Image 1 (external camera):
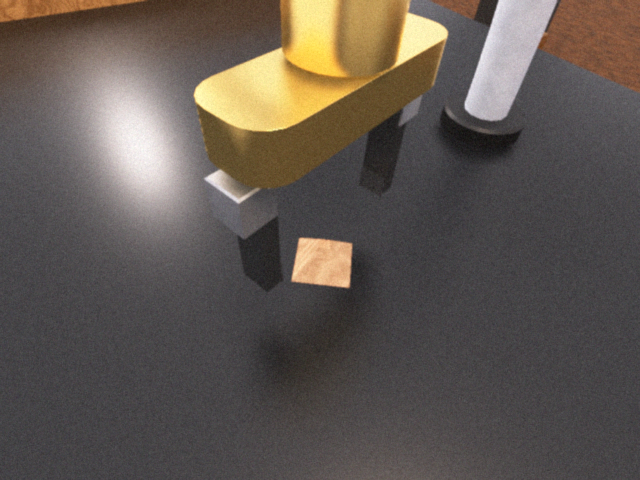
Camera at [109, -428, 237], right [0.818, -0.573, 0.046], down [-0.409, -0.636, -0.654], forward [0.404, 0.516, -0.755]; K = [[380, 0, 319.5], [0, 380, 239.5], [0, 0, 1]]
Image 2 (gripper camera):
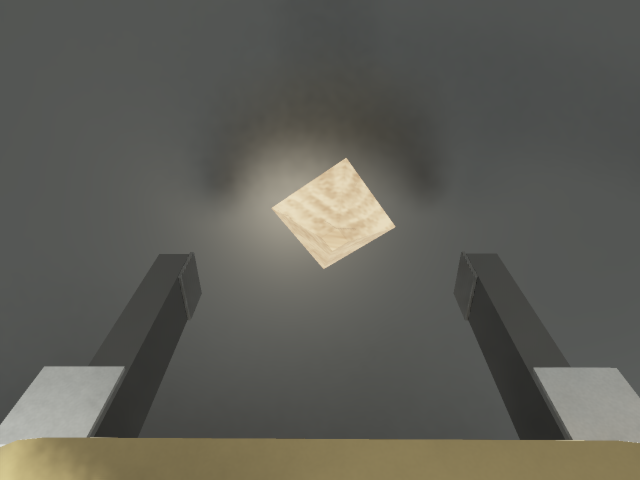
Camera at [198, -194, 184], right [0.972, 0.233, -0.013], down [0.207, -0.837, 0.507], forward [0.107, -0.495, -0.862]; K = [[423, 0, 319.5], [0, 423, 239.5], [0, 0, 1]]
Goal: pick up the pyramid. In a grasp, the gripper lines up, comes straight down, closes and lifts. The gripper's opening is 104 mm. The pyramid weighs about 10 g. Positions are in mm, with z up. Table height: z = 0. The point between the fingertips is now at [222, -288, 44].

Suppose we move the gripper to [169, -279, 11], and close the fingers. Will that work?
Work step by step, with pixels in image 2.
Open fingertips: [101, 191] and [333, 190]
Their height above the table: 11 mm
Way in: a finger hits the pyramid at [338, 217].
Answer: No

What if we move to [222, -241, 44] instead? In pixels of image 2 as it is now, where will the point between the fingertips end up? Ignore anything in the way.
[359, 163]

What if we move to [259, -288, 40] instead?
[412, 285]
